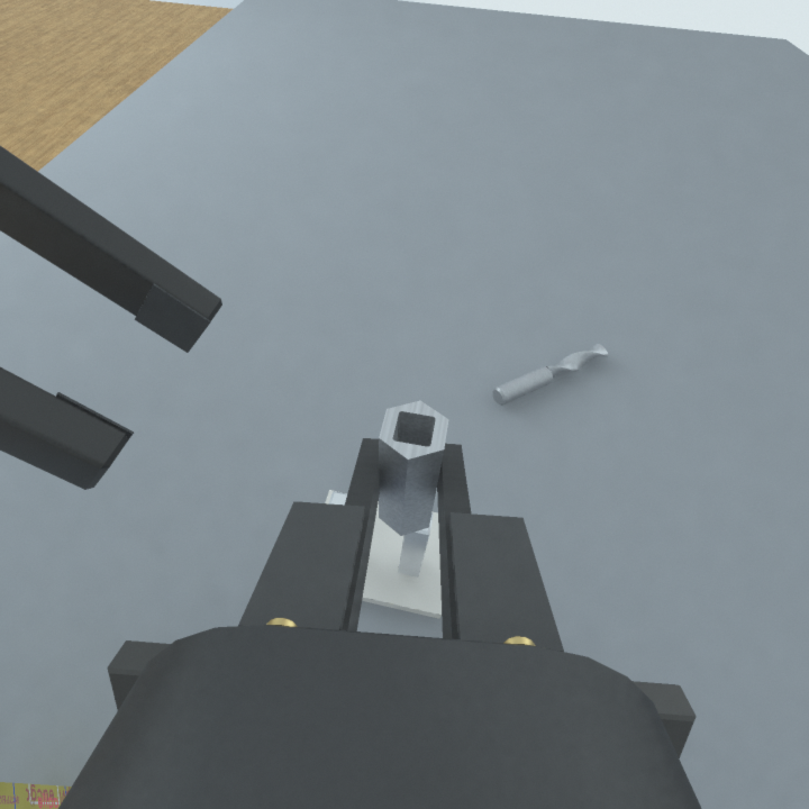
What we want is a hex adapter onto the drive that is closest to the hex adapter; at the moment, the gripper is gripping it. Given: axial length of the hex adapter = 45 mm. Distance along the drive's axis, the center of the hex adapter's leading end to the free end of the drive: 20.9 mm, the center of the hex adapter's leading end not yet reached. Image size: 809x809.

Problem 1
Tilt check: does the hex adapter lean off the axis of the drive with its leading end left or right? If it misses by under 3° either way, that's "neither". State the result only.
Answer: neither

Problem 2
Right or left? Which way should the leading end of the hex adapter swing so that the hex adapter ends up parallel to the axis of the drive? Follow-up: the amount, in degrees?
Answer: Left, 1°

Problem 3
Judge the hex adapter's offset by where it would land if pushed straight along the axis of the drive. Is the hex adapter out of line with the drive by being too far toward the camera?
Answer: Yes
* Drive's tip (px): (419, 519)
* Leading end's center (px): (406, 509)
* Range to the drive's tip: 18.9 cm
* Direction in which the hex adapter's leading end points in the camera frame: [-0.04, 0.63, 0.77]
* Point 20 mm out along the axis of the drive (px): (425, 493)
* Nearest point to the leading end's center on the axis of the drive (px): (425, 492)
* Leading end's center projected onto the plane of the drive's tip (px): (402, 536)
